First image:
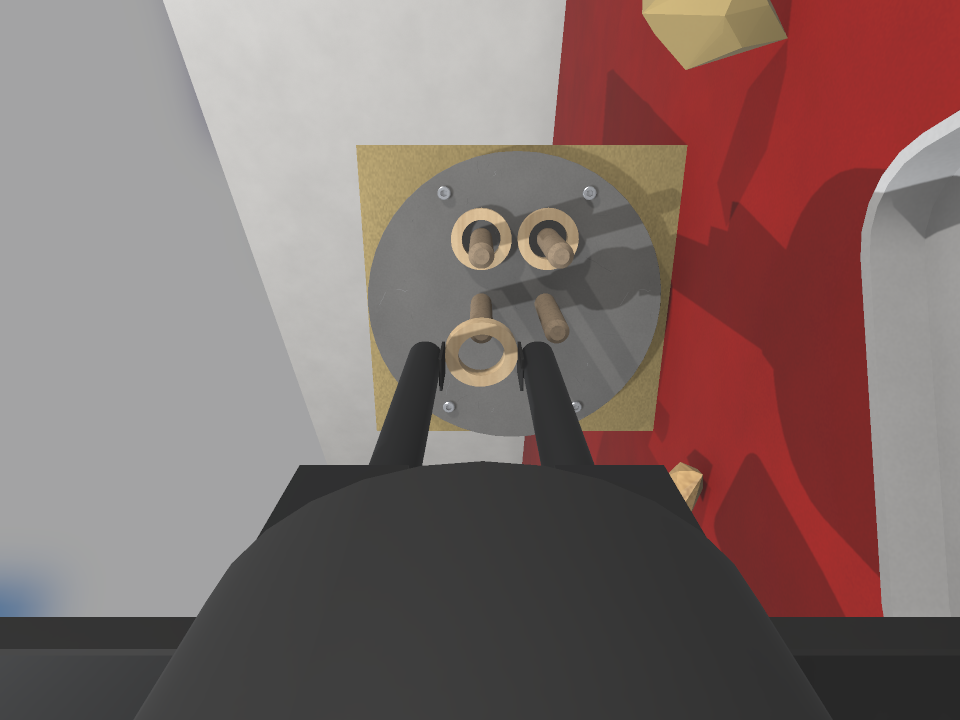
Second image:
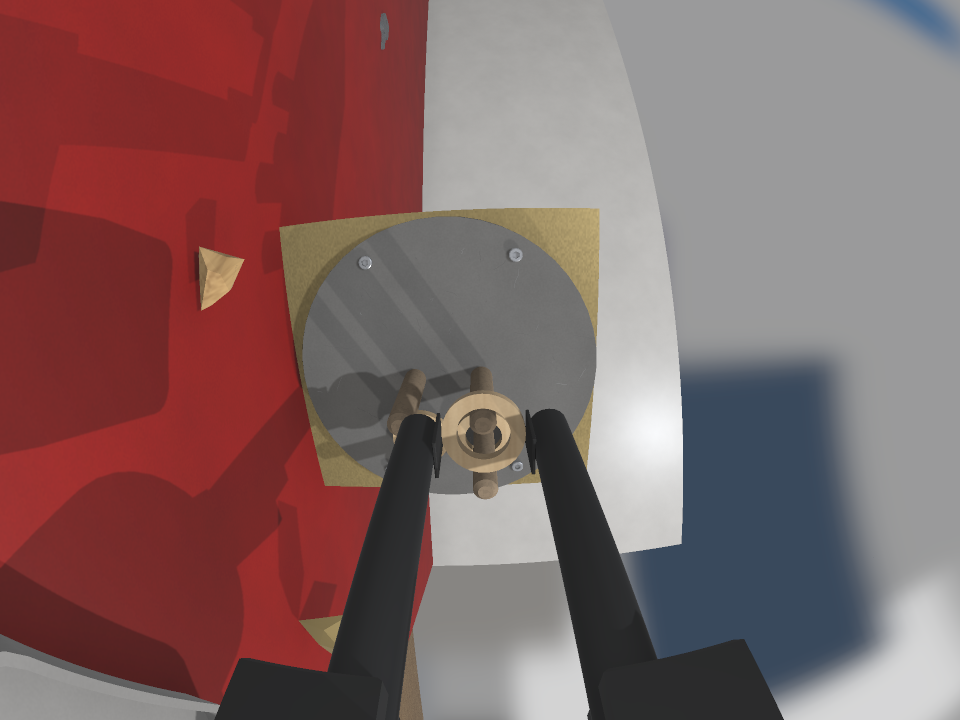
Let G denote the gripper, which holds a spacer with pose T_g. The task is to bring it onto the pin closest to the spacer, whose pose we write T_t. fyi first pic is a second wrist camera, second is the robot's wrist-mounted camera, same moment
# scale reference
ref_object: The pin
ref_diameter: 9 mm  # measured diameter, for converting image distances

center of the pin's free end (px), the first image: (481, 333)
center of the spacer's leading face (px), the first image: (480, 349)
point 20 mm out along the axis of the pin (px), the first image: (481, 351)
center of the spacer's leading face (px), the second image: (484, 429)
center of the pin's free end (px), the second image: (483, 425)
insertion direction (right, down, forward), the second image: [-0.01, -0.34, 0.94]
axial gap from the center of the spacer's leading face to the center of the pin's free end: 8.9 mm
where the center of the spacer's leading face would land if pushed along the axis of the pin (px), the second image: (483, 416)
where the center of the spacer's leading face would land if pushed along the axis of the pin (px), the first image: (480, 341)

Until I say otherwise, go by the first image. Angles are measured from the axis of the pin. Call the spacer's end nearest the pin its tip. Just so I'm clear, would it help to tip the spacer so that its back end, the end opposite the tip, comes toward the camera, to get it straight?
Yes

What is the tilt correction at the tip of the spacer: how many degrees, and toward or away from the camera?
9° away from the camera

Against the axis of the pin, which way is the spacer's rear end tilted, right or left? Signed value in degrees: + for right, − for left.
4

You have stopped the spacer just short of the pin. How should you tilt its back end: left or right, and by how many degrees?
Left, 4°

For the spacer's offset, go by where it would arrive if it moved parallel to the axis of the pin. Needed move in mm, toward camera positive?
3.2 mm

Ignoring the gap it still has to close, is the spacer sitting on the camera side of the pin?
No

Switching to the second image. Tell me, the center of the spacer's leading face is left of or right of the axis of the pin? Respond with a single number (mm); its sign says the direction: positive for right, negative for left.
0.2
